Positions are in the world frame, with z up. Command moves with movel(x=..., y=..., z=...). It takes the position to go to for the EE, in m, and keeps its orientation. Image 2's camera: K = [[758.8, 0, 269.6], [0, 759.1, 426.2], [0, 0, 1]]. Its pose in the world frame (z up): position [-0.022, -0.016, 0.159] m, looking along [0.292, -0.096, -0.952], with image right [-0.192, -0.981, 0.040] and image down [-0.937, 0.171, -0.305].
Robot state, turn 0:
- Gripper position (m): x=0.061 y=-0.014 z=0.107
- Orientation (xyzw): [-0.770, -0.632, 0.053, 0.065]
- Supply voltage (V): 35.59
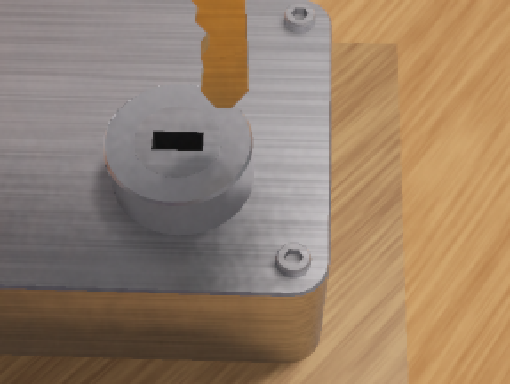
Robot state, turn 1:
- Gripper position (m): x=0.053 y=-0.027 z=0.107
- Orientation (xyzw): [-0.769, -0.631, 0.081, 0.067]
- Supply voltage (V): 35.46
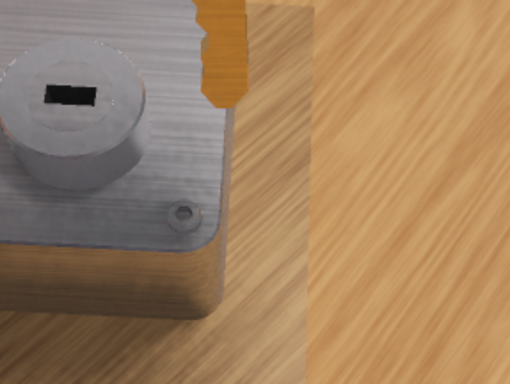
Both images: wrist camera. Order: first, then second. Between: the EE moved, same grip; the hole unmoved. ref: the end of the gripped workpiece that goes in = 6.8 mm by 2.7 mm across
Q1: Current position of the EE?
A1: x=0.053 y=-0.027 z=0.107

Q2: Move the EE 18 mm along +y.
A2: movel(x=0.053, y=-0.009, z=0.107)

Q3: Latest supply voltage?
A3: 35.46 V
